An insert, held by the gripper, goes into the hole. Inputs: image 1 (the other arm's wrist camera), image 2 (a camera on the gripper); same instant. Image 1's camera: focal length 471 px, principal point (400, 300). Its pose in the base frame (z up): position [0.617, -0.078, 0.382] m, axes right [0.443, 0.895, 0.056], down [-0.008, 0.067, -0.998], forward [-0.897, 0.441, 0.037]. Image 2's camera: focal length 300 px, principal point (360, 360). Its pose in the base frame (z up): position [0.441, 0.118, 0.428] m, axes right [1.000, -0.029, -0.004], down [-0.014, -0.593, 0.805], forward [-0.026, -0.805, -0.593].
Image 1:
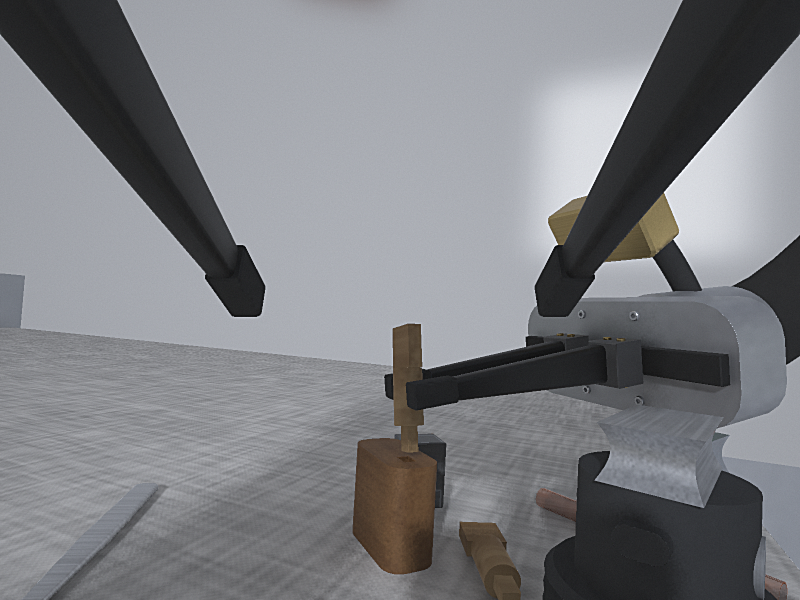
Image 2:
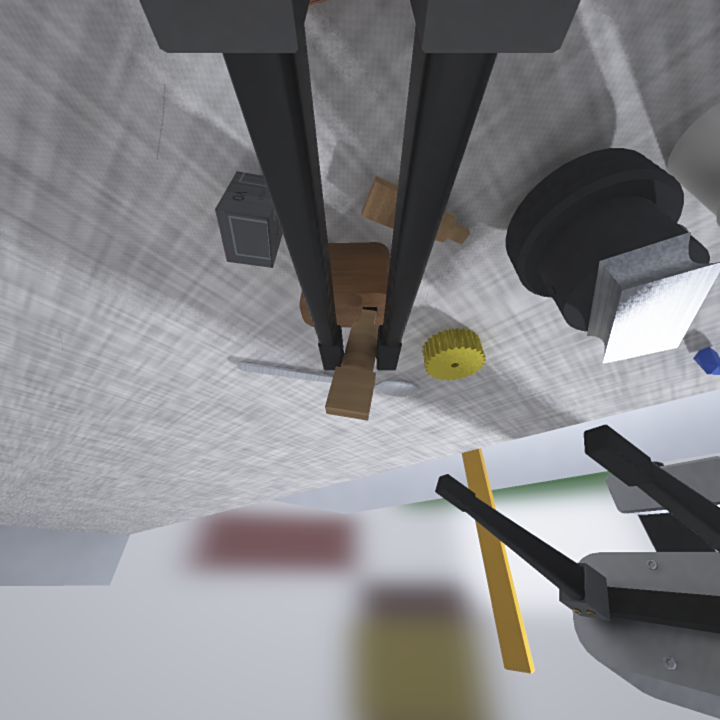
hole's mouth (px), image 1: (406, 459)
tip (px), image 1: (409, 451)
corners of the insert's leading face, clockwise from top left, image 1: (401, 451), (411, 450), (418, 451), (408, 452)
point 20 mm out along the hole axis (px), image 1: (409, 410)
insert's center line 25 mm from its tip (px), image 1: (408, 390)
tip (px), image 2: (369, 313)
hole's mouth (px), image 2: (369, 311)
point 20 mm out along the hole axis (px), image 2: (370, 343)
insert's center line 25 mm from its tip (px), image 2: (360, 355)
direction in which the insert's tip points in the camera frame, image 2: [0.18, -0.80, 0.58]
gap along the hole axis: 3.0 mm
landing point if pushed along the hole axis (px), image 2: (369, 309)
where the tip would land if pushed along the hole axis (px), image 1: (409, 458)
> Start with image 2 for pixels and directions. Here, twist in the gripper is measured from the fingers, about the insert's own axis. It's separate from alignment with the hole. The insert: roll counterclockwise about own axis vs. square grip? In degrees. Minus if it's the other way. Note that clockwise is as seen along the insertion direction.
0
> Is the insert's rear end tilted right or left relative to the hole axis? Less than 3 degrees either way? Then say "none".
left
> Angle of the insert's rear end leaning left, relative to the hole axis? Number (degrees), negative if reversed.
10
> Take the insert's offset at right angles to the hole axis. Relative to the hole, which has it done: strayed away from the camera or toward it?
toward
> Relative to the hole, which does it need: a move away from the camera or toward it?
away
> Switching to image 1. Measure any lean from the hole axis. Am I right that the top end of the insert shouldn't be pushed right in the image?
No
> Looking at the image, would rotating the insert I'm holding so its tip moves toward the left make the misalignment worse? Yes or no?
No
